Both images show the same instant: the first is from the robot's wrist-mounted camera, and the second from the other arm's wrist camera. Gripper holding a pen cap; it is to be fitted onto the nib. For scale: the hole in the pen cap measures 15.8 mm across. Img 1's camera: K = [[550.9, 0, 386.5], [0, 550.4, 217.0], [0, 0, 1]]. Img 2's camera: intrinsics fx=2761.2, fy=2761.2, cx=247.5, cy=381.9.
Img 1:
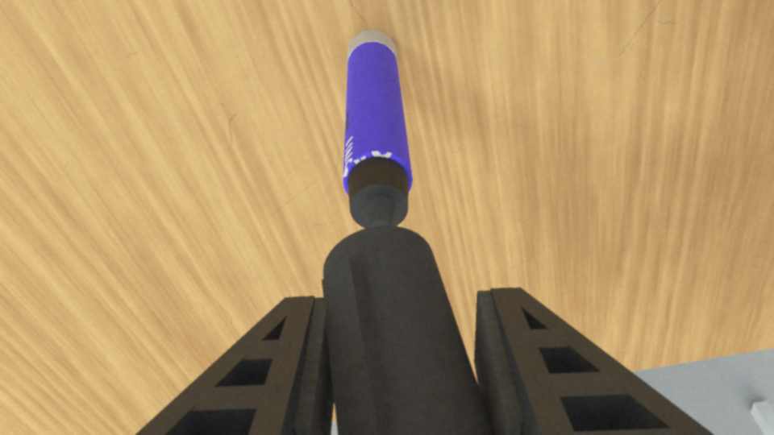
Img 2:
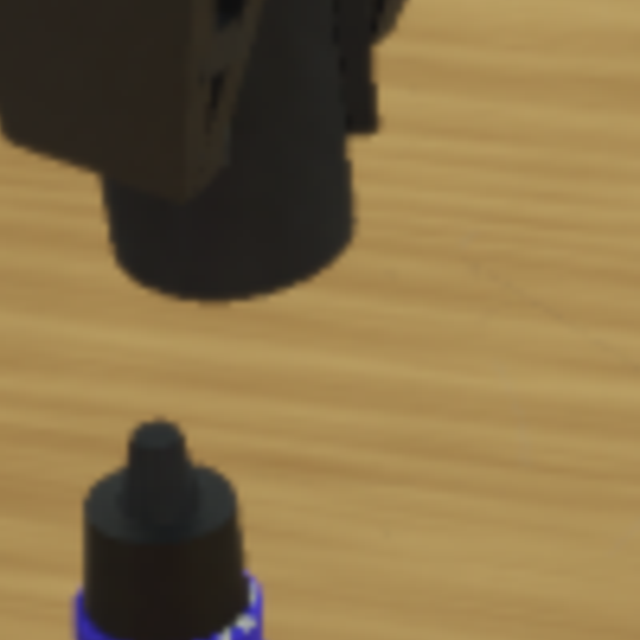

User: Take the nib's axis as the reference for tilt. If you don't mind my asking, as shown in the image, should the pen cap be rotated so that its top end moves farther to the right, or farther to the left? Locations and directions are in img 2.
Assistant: Its top end should move 5° farther to the right.
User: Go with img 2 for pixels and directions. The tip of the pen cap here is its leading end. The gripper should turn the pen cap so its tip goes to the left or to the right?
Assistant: So the tip goes to the left.
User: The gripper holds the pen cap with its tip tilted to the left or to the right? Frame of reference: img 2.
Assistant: The tip is tilted to the right.
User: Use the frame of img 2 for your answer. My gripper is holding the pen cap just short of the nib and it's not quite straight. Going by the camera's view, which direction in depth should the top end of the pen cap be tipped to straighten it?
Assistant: Away from the camera
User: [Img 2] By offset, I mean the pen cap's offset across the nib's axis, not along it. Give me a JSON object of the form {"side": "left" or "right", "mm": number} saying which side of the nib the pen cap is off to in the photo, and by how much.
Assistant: {"side": "right", "mm": 7}
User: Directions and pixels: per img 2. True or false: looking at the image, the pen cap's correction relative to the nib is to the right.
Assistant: False
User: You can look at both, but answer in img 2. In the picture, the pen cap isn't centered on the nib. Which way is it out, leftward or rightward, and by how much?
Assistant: Rightward, 7 mm
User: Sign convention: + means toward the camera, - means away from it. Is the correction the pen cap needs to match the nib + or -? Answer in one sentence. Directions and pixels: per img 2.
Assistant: The correction is -.
